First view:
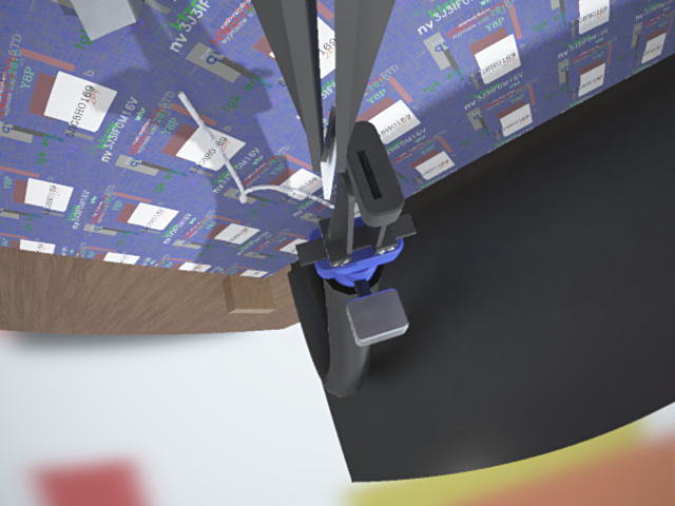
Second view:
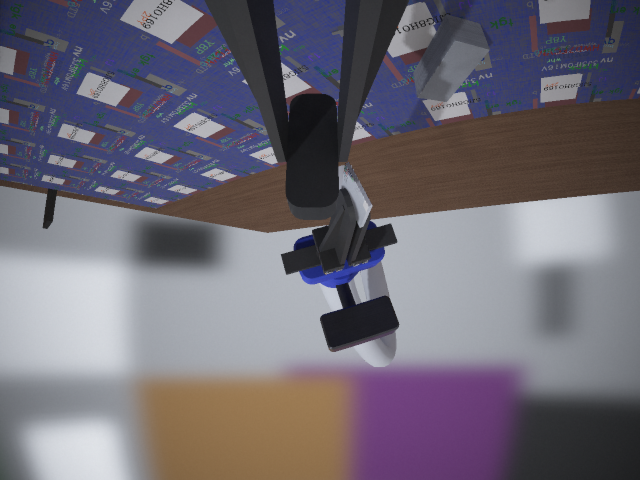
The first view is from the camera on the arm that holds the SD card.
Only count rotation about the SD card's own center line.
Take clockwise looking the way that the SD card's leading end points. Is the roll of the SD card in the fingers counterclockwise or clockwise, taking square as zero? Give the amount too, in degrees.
8° clockwise

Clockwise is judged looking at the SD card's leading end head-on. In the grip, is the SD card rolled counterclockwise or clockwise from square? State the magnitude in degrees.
8° counterclockwise

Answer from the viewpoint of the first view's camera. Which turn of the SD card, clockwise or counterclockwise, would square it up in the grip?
counterclockwise
